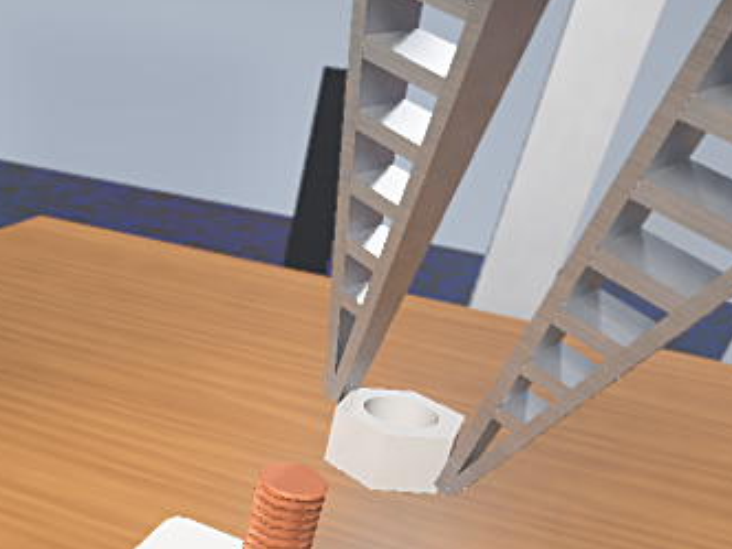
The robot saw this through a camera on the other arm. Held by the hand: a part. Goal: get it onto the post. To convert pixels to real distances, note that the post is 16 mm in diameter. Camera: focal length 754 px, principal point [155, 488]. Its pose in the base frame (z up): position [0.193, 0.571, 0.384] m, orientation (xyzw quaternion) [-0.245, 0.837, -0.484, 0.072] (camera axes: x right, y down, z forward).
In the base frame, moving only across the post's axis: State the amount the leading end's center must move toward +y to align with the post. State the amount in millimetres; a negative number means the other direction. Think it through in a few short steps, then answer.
Move to the right ≈ -19.0 mm, along [-0.99, -0.17, 0.00]
Move away from the viewer ≈ -16.3 mm, along [0.17, -0.99, 0.00]
y: -19.0 × -0.17 + -16.3 × -0.99 = 19.4 mm
Final answer: 19.4
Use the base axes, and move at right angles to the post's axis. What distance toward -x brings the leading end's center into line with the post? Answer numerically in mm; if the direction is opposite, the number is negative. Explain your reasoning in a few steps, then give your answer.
Move to the right ≈ -19.0 mm, along [-0.99, -0.17, 0.00]
Move away from the viewer ≈ -16.3 mm, along [0.17, -0.99, 0.00]
x: -19.0 × -0.99 + -16.3 × 0.17 = 16.0 mm
Final answer: -16.0
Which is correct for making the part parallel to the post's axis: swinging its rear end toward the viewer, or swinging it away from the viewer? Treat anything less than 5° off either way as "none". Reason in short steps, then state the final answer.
If it were straight, the part would be seen about 64° from end-on
It's seen about 65° from end-on
Its rear end leans 65 - 64 = 1° away from the viewer, so its leading end points toward the viewer
Final answer: none
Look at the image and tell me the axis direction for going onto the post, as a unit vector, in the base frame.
[0.00, 0.00, -1.00]
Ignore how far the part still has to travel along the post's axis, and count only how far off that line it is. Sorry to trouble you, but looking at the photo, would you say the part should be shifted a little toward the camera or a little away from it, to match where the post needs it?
toward
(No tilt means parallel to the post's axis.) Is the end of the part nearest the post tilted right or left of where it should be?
right
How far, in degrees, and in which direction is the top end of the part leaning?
2° to the left
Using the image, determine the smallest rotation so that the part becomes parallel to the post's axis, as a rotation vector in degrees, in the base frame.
[-1, -2, 0]
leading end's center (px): [386, 465]
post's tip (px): [293, 477]
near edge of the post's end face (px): [287, 493]
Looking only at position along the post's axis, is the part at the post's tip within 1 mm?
yes
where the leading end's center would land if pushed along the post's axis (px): [385, 467]
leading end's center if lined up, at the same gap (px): [294, 474]
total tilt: 2°
